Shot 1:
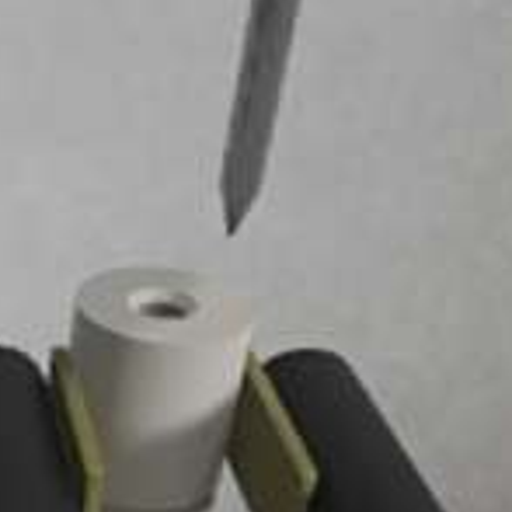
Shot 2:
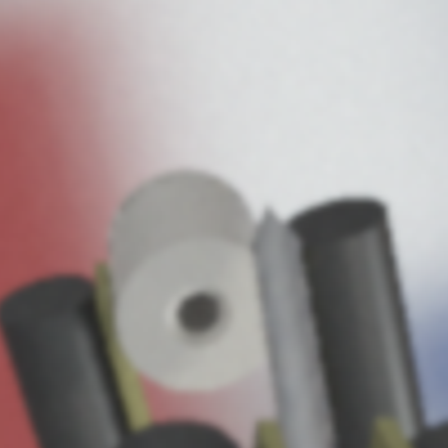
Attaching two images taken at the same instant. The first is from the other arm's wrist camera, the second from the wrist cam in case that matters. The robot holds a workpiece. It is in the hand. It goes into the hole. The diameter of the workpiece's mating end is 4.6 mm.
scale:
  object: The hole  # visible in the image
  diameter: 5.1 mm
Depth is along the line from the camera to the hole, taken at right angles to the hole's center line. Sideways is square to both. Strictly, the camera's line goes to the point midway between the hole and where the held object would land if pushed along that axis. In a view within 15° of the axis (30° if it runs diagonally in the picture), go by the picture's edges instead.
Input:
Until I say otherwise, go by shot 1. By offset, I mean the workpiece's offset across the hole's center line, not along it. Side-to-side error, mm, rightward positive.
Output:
5.7 mm

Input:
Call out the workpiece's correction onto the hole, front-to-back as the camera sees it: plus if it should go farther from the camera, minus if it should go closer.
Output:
-13.8 mm

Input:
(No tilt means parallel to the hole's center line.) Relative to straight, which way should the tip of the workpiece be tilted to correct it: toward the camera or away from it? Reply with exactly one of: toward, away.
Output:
toward

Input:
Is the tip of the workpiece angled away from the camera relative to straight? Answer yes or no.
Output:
yes
